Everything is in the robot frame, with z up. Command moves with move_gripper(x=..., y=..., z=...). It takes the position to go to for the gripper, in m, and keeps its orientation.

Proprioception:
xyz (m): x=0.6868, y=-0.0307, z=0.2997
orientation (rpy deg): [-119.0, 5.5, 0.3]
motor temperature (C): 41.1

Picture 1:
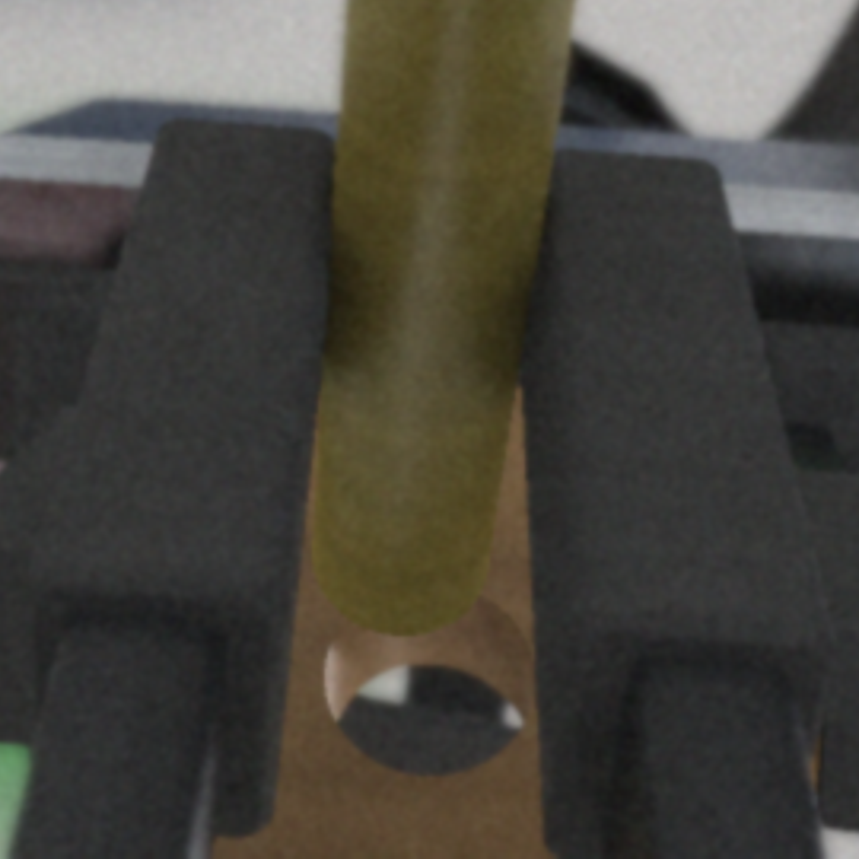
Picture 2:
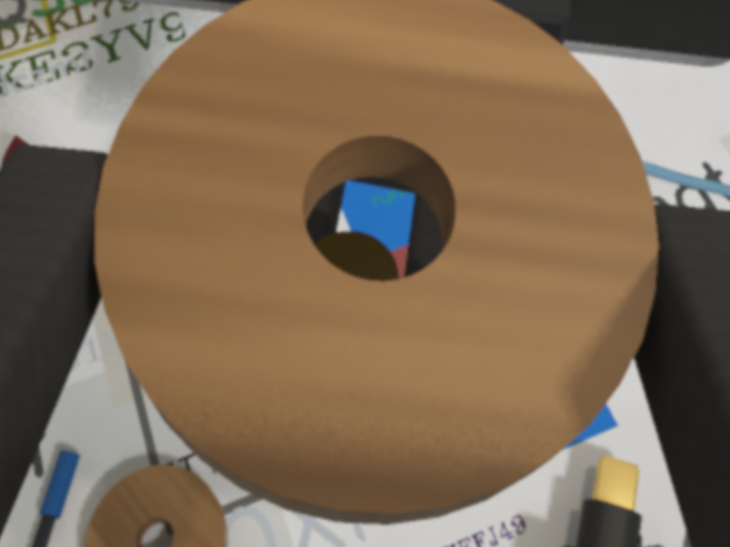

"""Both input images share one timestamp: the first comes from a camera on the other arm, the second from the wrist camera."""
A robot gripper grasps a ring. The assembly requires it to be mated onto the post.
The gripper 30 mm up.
move_gripper(x=0.6868, y=-0.0307, z=0.3297)
